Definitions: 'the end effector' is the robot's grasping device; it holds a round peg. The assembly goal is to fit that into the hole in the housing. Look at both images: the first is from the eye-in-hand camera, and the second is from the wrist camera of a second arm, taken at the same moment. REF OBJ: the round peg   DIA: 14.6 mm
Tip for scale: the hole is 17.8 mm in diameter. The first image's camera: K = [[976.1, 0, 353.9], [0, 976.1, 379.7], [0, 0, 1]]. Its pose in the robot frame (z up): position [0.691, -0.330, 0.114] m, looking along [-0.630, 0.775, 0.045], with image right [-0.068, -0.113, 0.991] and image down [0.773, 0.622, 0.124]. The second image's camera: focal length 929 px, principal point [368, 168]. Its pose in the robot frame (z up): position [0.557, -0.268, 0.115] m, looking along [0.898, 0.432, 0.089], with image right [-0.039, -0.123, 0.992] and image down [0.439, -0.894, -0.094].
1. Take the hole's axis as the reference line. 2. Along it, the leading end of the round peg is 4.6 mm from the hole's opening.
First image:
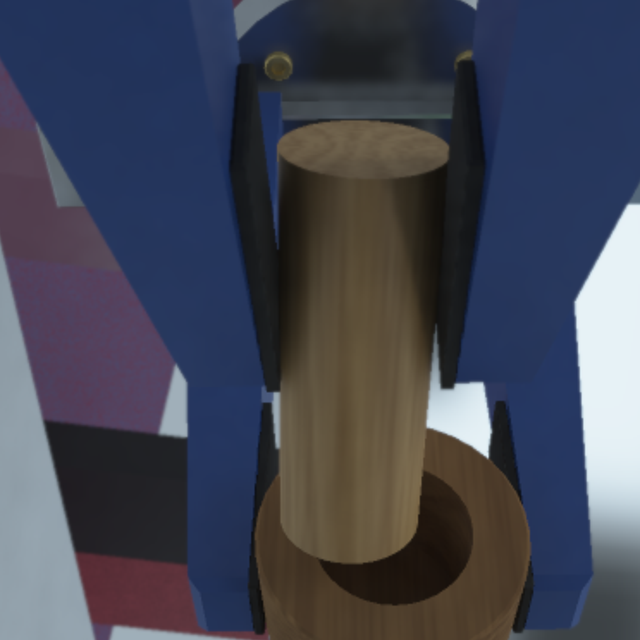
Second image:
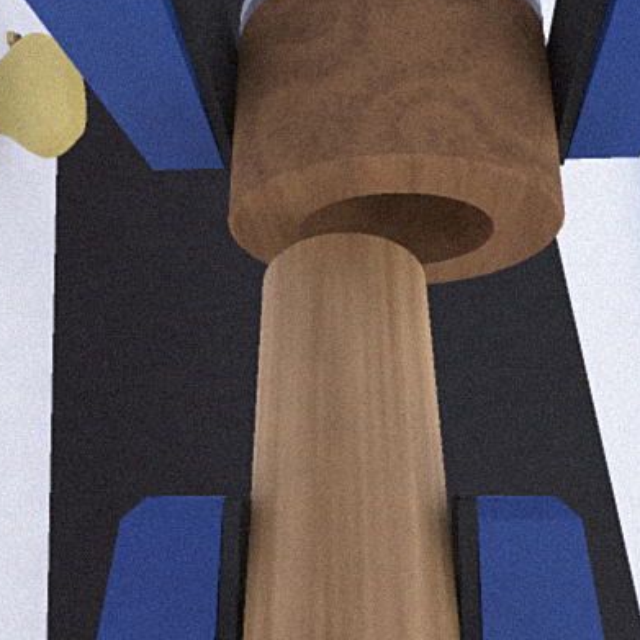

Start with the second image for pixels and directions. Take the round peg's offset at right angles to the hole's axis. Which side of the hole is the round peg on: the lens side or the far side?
the far side
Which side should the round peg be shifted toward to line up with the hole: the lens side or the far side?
the lens side
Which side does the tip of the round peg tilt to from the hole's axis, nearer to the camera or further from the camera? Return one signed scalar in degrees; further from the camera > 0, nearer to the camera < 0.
18
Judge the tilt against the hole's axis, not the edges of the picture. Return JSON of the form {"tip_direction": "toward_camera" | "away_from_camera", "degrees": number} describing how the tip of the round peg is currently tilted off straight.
{"tip_direction": "away_from_camera", "degrees": 18}
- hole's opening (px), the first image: [392, 530]
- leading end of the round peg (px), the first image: [349, 515]
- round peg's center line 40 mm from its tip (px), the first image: [364, 150]
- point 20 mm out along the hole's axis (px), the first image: [399, 422]
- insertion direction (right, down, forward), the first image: [0.00, 0.63, 0.78]
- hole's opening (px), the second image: [396, 233]
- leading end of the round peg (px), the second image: [344, 285]
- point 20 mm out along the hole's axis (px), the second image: [402, 459]
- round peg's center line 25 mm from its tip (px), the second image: [350, 566]
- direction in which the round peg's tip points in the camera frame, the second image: [-0.03, -0.71, 0.70]
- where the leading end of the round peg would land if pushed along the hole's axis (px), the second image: [344, 237]
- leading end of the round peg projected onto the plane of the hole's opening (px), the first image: [349, 537]
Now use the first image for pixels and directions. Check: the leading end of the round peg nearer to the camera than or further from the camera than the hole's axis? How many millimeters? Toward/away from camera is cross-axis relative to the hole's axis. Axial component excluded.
nearer, 1.0 mm
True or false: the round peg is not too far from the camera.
True
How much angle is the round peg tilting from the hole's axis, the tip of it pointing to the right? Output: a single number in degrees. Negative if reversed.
-1
